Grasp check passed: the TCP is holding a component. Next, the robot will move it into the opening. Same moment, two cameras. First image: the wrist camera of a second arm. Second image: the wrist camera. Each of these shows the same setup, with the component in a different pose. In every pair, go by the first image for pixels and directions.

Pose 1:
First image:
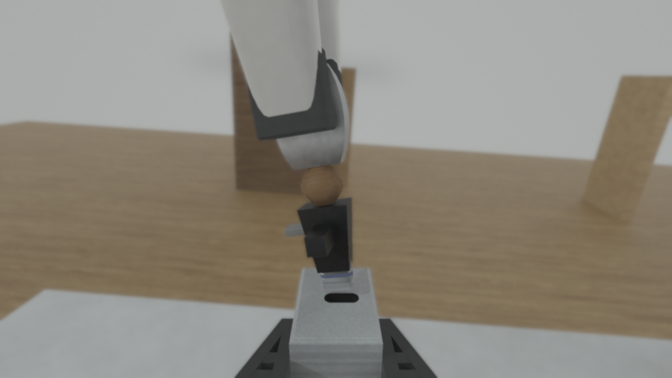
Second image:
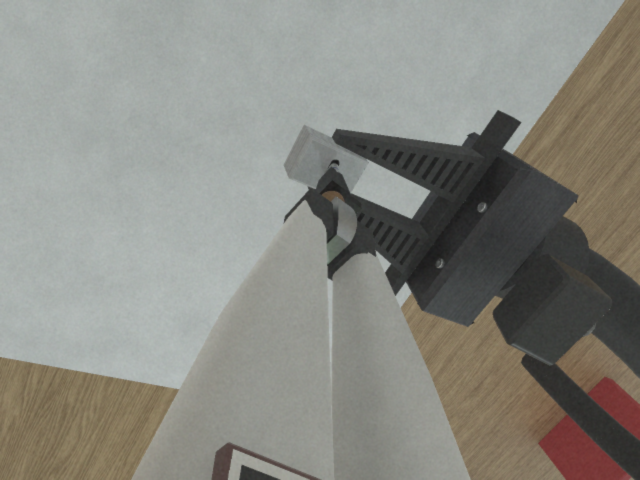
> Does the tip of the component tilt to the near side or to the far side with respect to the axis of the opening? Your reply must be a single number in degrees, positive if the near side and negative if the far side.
11

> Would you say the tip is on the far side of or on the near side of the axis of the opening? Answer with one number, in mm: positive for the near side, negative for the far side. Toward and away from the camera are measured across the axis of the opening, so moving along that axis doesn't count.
-1.1

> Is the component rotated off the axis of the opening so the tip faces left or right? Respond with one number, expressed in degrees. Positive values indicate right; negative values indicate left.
9
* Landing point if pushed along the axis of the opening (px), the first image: [339, 295]
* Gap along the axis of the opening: 2.1 mm

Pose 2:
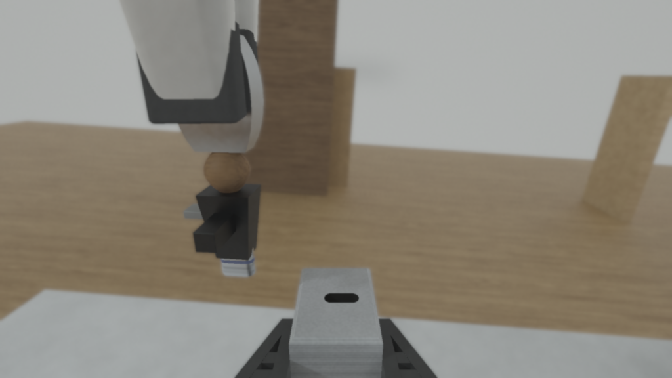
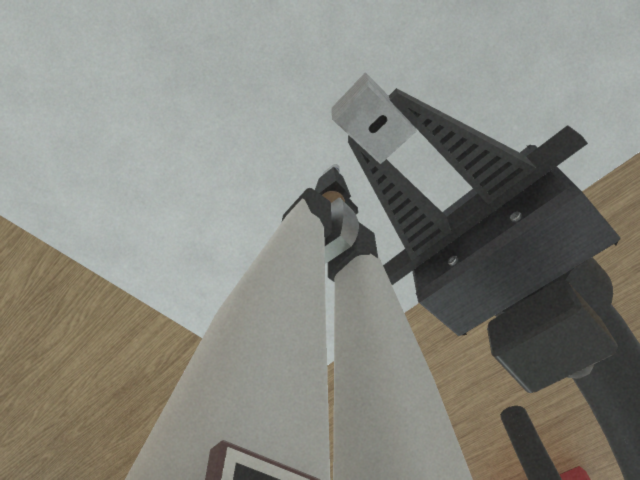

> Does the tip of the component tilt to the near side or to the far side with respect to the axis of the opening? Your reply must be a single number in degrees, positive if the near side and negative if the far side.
0

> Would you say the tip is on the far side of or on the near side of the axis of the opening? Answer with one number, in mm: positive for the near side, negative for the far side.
-6.0

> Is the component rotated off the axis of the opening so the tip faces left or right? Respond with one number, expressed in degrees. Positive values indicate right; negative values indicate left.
0
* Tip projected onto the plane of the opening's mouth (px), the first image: [241, 293]
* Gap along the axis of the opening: 6.5 mm
